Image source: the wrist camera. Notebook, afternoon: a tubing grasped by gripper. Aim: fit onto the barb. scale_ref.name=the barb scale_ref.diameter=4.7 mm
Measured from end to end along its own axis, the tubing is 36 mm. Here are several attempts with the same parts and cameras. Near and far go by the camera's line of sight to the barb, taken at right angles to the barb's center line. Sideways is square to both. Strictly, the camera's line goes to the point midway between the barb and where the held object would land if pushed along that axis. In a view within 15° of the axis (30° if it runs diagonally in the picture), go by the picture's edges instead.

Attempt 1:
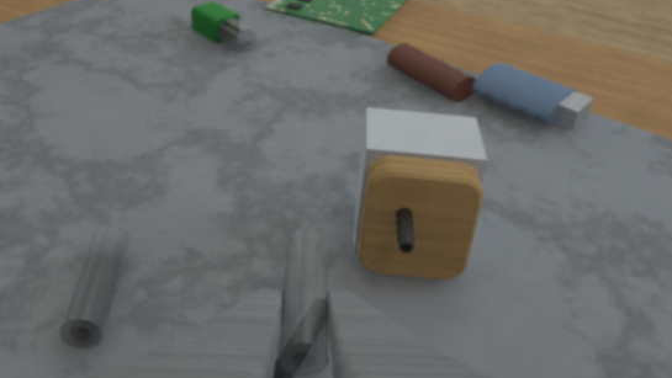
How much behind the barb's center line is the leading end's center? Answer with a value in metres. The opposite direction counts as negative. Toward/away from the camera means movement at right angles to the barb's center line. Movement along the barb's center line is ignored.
-0.003

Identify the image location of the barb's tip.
(406, 247)

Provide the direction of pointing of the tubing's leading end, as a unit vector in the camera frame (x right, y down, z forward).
[0.02, -0.50, 0.87]

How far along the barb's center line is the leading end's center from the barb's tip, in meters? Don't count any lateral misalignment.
0.003 m

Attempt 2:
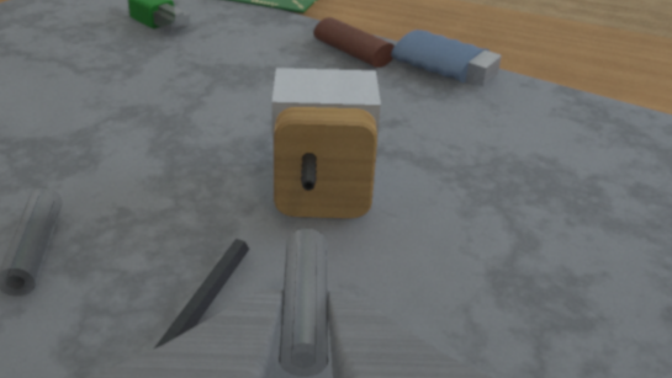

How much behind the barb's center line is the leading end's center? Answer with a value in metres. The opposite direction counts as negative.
0.000

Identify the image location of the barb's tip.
(308, 185)

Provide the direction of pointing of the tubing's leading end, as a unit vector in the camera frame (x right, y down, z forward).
[0.02, -0.50, 0.87]

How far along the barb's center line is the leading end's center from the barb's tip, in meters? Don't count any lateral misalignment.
0.025 m

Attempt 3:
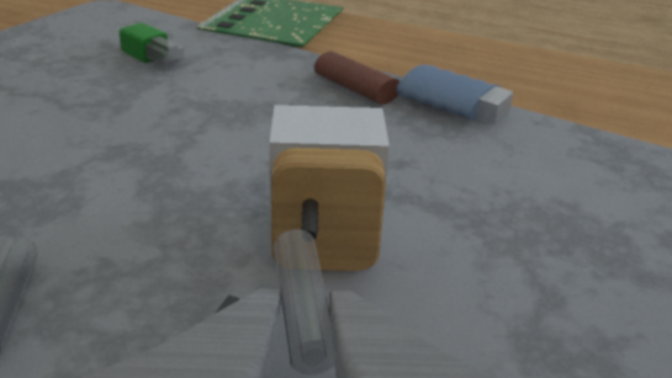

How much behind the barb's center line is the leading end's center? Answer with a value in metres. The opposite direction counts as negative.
0.001

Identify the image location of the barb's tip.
(309, 236)

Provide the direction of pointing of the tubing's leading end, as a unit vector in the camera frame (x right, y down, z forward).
[-0.13, -0.47, 0.87]

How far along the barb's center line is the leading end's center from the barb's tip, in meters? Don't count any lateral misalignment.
0.002 m

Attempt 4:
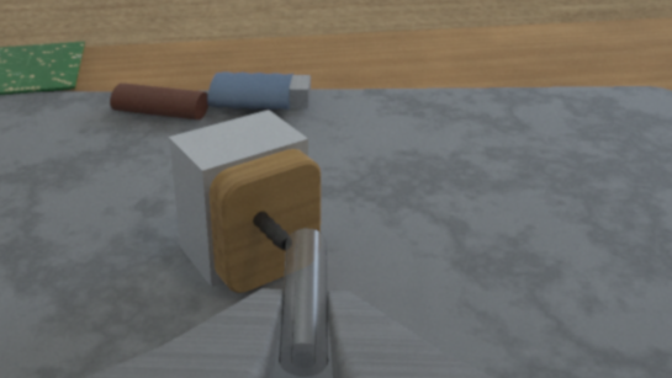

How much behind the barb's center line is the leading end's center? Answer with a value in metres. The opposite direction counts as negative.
0.002

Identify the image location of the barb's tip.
(286, 244)

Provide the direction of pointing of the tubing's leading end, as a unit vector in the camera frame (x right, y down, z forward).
[0.02, -0.50, 0.87]

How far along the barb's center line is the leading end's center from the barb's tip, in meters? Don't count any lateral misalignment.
0.003 m

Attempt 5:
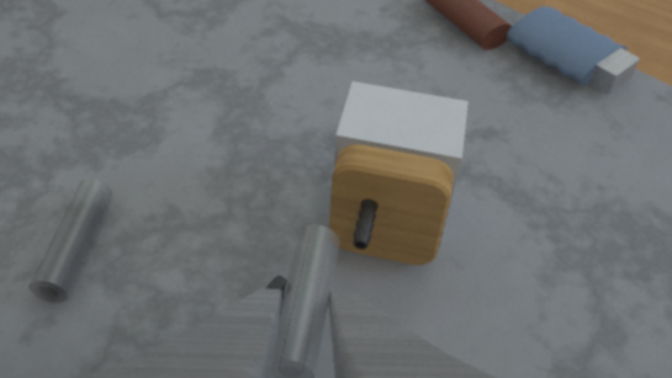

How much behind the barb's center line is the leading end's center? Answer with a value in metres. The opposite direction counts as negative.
-0.001

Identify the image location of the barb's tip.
(360, 245)

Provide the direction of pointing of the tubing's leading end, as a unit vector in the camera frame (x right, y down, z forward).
[0.18, -0.65, 0.74]

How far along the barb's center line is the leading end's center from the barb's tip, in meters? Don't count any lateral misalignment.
0.002 m

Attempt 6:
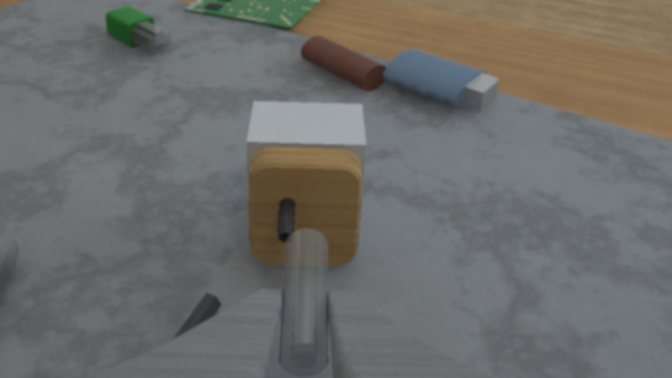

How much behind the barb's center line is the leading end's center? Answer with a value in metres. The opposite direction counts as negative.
-0.001

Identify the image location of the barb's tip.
(285, 237)

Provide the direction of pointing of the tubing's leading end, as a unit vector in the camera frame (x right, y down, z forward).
[0.02, -0.50, 0.87]

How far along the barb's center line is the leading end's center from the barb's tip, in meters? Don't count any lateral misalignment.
0.003 m

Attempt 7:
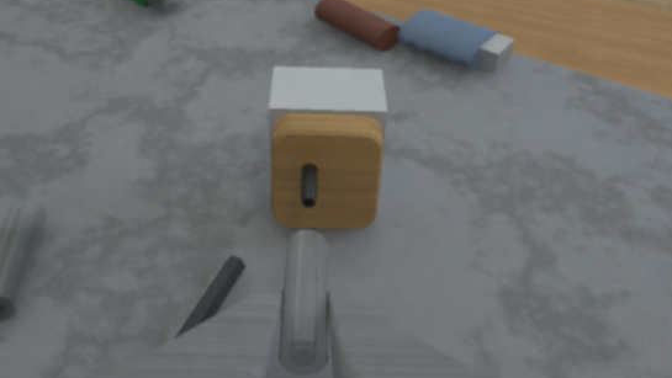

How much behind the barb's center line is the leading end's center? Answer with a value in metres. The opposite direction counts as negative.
0.005

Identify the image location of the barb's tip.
(308, 202)

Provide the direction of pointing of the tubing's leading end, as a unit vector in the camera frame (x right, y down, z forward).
[0.02, -0.47, 0.88]

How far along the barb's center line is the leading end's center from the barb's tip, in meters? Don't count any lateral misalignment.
0.011 m

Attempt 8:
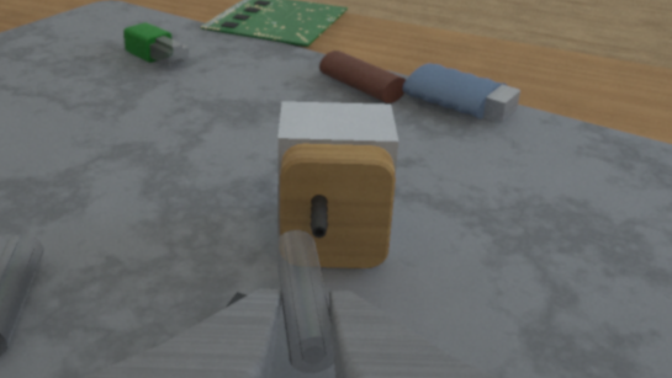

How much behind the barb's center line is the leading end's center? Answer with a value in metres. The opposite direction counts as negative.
0.004

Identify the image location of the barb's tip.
(319, 232)

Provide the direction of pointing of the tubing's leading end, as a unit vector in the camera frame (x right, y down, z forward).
[-0.13, -0.45, 0.89]

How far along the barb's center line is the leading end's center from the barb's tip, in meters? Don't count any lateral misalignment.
0.001 m
